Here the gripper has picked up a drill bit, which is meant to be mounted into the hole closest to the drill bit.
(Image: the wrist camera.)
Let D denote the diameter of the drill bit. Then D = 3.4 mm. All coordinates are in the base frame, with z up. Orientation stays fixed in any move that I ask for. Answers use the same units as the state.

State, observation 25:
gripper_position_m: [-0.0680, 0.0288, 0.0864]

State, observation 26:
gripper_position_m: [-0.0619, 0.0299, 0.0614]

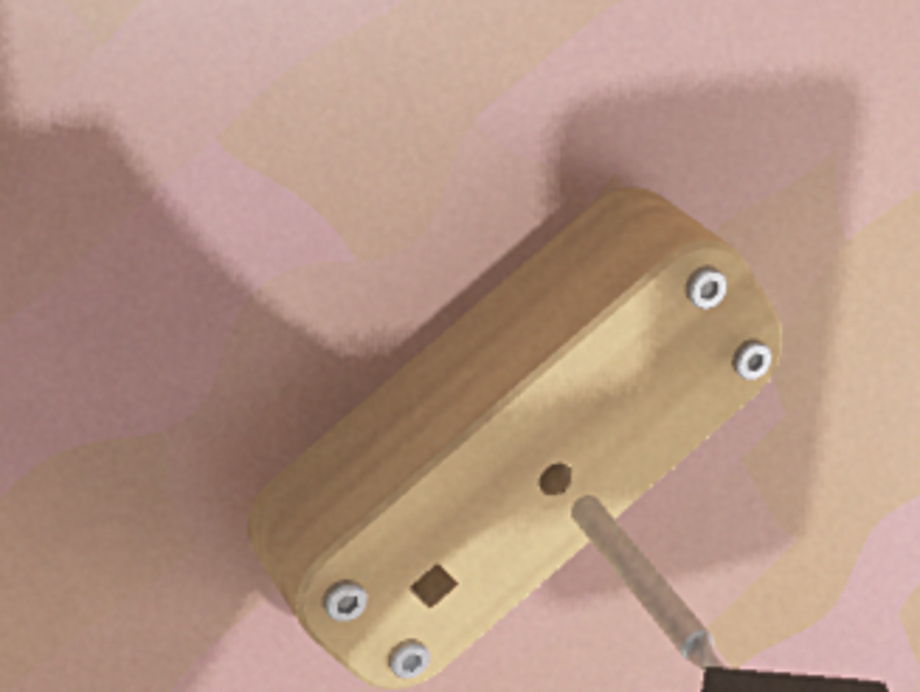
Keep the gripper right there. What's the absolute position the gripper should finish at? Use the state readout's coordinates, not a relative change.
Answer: [-0.0619, 0.0299, 0.0614]
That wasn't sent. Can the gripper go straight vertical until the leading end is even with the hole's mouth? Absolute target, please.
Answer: [-0.0619, 0.0299, 0.0550]
